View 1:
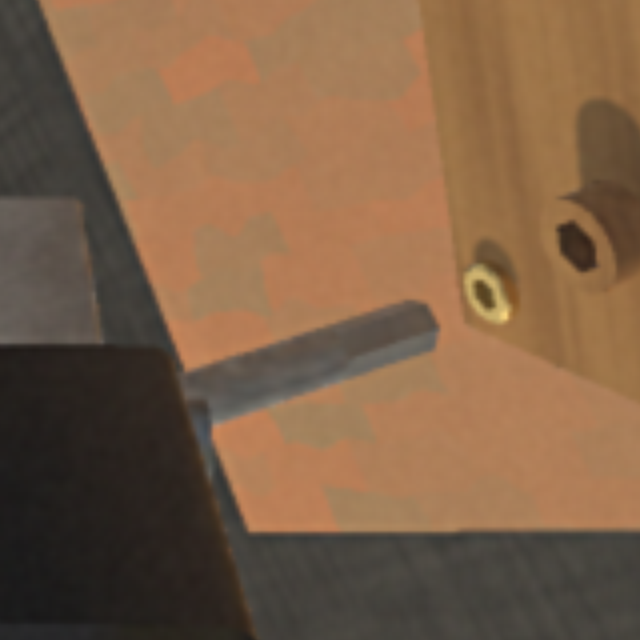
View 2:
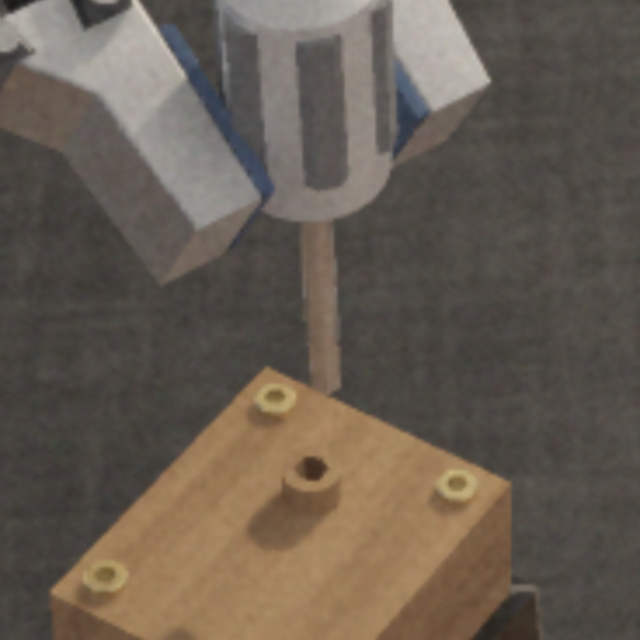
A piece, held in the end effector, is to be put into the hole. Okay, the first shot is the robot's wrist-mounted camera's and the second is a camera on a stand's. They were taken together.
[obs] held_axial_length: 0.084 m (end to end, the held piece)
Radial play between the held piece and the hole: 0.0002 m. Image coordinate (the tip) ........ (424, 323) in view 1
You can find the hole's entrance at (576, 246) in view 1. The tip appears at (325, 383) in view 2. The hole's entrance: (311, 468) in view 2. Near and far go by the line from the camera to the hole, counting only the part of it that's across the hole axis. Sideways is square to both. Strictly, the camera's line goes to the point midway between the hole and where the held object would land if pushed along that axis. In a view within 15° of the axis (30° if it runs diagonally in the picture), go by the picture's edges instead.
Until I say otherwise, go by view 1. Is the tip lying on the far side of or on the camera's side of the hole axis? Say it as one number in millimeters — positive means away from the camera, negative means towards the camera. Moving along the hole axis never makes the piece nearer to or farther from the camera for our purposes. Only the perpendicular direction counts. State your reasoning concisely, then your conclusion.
View 1: tip at (424, 323), hole at (576, 246)
View 2: tip at (325, 383), hole at (311, 468)
Let g be the gap along the axis, d the offset away from view 1's camera, and s the offset downward in view 1
s ≈ 0.5 mm
In view 1 it looks 14.4 mm out along the axis: 0.78 g + 0.63 d = 14.4
In view 2 it looks 2.4 mm across the axis (right is positive): 1.0 d + 0.06 s = 2.4
Solving: g = 16.5 mm, d = 2.4 mm
Final answer: 2.4
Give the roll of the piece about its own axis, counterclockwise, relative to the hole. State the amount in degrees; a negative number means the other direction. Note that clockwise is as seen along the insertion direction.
-20
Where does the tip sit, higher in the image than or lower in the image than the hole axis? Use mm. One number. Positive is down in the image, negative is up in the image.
0.5
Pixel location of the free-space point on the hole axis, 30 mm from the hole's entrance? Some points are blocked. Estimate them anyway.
(314, 366)
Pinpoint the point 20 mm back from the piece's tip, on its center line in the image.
(233, 387)
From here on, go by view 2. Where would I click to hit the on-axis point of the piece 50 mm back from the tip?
(310, 138)
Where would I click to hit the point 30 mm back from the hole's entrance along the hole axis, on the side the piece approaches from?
(305, 318)
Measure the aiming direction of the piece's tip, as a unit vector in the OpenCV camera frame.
[-0.03, 0.70, 0.71]
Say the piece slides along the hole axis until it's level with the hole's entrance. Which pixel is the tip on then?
(328, 465)
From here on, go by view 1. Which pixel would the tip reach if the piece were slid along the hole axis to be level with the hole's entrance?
(564, 259)
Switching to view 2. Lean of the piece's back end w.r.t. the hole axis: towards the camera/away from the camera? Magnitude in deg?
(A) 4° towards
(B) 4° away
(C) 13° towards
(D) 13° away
A
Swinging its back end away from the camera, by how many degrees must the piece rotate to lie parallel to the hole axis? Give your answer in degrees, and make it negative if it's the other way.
4
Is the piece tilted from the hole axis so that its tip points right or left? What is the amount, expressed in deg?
right, 1°
